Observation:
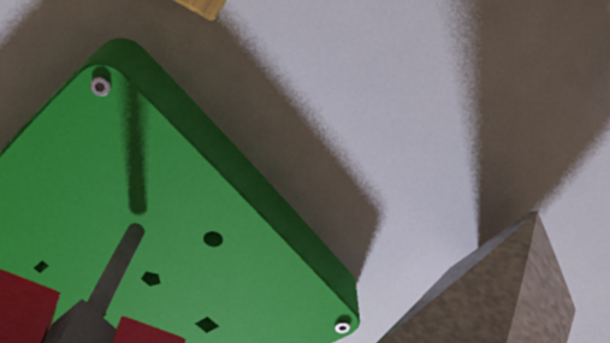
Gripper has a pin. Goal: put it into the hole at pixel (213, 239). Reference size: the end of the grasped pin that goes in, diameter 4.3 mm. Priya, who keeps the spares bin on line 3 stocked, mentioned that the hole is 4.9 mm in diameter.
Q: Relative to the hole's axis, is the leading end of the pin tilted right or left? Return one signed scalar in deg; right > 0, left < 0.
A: +4

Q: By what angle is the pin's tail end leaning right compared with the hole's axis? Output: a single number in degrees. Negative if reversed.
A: -4

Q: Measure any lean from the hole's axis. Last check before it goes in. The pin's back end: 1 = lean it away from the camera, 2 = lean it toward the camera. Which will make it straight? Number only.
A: 1

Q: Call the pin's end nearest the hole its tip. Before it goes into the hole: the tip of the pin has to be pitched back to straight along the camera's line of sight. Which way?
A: Toward the lens
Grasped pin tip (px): (136, 230)
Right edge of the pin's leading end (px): (144, 233)
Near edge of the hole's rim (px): (215, 231)
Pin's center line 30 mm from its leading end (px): (95, 308)
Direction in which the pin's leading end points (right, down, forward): [0.03, -0.59, 0.81]
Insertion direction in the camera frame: [0.01, -0.70, 0.71]
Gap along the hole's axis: 3 mm
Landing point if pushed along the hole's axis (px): (138, 224)
